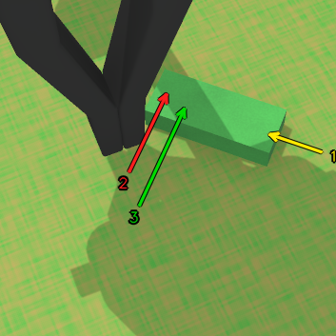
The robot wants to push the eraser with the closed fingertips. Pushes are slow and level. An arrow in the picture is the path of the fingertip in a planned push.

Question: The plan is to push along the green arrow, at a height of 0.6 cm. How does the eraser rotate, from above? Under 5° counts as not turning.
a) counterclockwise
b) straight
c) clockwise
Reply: c
